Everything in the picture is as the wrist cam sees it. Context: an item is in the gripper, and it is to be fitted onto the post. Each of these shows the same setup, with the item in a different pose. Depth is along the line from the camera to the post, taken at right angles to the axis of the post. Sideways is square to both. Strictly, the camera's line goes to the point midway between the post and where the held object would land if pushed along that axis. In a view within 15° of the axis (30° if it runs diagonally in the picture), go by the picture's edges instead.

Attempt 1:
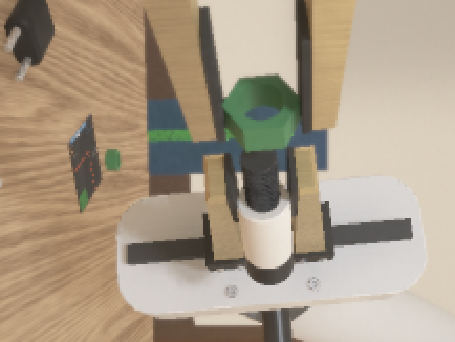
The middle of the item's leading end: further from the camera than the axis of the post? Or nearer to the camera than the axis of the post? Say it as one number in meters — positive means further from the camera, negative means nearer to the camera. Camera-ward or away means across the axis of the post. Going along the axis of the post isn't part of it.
0.0000
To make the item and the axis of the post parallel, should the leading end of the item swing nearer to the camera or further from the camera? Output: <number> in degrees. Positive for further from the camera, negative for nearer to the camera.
-3
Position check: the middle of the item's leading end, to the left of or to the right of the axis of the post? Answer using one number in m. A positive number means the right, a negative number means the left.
0.0019
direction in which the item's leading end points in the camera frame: [0.07, 0.56, 0.83]

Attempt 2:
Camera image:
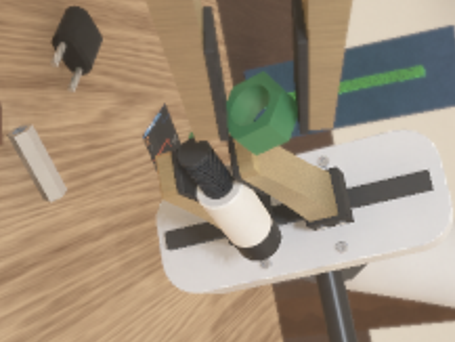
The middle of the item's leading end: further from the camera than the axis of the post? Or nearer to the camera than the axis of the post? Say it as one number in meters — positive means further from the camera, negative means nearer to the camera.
-0.0183
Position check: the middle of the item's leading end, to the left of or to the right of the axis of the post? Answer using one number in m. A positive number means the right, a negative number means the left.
0.0206
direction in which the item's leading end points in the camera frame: [0.58, 0.43, 0.69]
